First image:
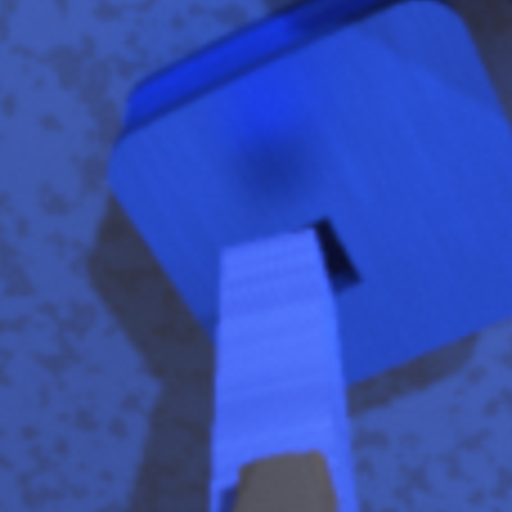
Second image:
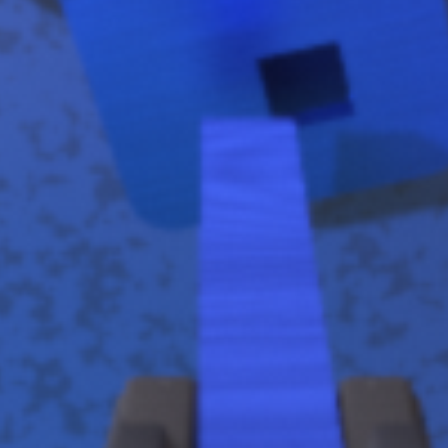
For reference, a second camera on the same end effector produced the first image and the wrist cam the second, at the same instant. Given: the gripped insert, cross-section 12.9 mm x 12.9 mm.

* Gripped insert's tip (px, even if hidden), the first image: (279, 276)
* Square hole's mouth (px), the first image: (308, 266)
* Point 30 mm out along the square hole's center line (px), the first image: (317, 371)
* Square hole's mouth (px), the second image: (306, 87)
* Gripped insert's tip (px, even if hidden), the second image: (247, 157)
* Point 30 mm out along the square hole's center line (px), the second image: (321, 175)
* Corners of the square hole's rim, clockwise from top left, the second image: (255, 59), (338, 40), (355, 115), (274, 133)
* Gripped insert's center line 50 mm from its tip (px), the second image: (262, 373)
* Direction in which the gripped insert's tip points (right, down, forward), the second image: [-0.05, -0.61, 0.79]
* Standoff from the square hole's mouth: 18.9 mm
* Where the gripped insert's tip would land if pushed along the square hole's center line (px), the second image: (244, 104)
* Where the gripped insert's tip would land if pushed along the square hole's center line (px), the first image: (276, 217)
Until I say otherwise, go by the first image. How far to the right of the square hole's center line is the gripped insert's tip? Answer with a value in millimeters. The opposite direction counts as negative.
-4.4
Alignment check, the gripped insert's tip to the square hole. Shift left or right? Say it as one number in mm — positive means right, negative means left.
4.4
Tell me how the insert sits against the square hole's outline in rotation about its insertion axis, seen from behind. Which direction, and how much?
Clockwise, 13 degrees
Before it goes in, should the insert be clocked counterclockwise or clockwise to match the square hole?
counterclockwise
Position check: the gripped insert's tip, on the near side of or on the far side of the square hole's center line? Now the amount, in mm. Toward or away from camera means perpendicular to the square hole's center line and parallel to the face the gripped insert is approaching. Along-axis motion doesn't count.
Near side, 9.0 mm
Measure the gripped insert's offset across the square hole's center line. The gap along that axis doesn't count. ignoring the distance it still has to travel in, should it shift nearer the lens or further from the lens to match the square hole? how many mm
further from the lens, 9.0 mm
